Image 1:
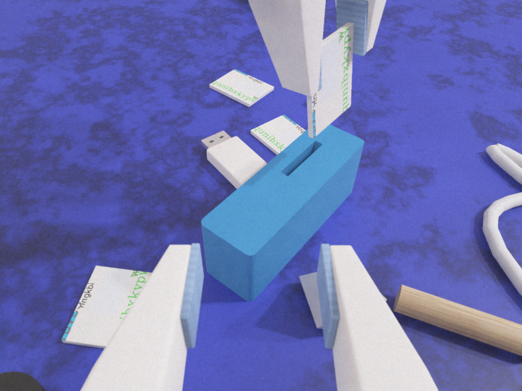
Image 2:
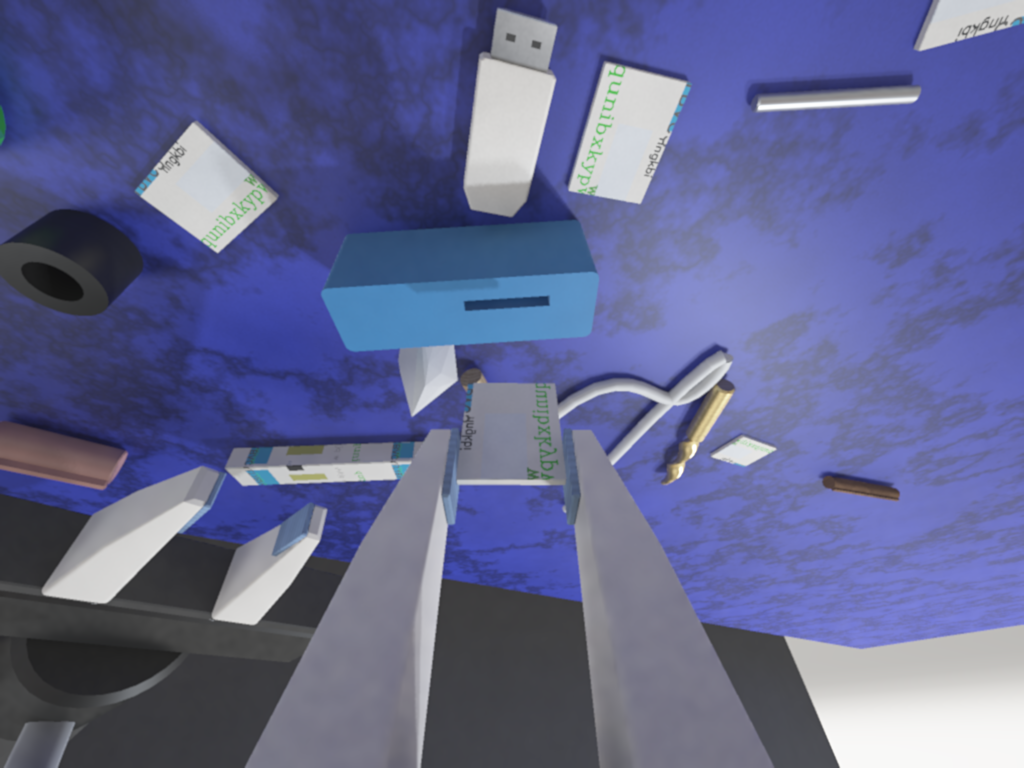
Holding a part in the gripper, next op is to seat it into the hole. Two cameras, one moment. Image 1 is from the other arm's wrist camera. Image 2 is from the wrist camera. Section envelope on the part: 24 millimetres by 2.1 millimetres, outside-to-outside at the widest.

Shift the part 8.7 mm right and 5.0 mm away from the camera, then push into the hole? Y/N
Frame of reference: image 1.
No. That move goes the wrong way. Swing the part's back end 8 degrees right, pivoting on its leading end. Roll it 2 degrees counterclockwise, as seen from its back end. Shift the part 8.7 mm left and 5.0 mm away from the camera. Then slide it straight in.
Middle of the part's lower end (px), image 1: (330, 121)
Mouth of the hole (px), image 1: (302, 157)
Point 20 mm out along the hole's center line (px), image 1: (307, 118)
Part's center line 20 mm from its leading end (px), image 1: (330, 71)
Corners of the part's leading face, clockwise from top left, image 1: (308, 137), (346, 104), (350, 106), (313, 138)
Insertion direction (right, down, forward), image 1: [-0.02, 0.69, 0.73]
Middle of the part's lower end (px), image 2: (511, 385)
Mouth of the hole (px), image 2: (507, 303)
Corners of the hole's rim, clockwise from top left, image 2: (463, 301), (550, 295), (549, 305), (464, 311)
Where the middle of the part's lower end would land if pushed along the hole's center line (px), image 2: (507, 329)
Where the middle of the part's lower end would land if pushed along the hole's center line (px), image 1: (322, 168)
